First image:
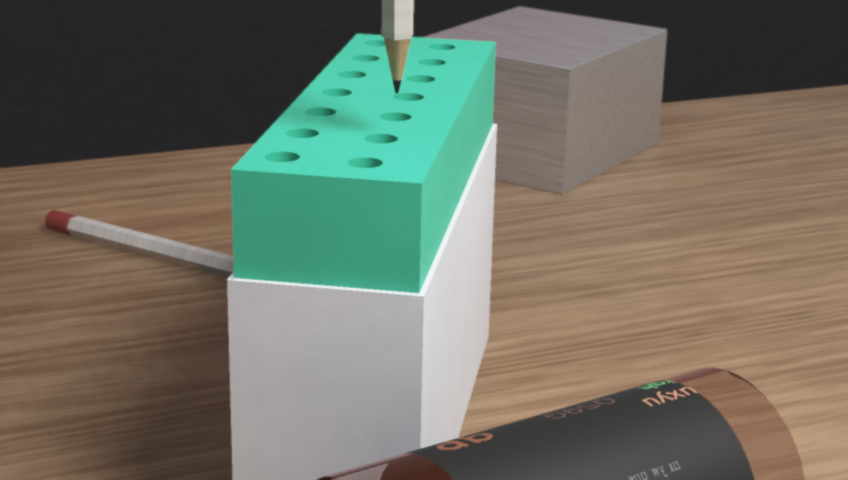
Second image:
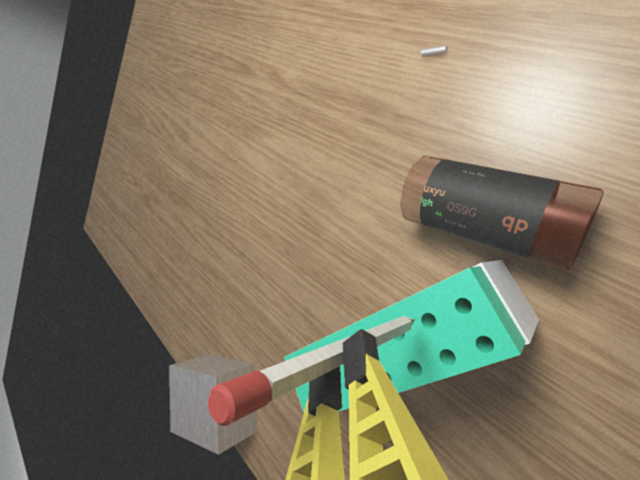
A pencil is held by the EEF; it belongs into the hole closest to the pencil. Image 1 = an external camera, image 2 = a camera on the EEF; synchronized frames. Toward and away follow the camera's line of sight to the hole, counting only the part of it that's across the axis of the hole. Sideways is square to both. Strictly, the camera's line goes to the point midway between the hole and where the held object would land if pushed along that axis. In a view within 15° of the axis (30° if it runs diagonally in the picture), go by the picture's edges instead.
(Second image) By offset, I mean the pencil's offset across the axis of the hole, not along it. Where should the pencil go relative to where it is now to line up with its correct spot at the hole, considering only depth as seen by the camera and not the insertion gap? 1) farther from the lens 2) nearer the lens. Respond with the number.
2
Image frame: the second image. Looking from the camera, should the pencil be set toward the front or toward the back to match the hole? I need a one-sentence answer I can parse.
It should be set toward the front.
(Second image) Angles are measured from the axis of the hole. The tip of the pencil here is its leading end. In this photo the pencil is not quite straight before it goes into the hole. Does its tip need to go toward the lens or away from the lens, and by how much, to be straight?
Toward the lens, 3.5°
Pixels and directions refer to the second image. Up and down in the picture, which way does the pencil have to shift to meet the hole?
Down
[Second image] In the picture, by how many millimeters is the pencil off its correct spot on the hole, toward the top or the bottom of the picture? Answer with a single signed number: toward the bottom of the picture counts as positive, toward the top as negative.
-4 mm
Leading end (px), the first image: (396, 93)
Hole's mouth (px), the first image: (381, 138)
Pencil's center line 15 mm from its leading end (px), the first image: (397, 41)
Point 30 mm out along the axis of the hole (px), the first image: (382, 34)
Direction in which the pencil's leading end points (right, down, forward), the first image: [-0.02, 0.91, 0.41]
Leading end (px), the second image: (414, 319)
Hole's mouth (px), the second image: (428, 320)
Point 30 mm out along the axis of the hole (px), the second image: (410, 329)
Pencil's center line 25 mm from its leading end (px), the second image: (399, 326)
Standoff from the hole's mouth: 13 mm
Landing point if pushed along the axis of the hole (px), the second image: (421, 316)
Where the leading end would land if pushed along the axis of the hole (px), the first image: (396, 136)
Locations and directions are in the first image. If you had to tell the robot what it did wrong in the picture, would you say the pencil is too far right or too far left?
I'd say it's too far right.
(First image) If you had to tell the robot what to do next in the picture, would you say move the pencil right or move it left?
I'd say move it left.
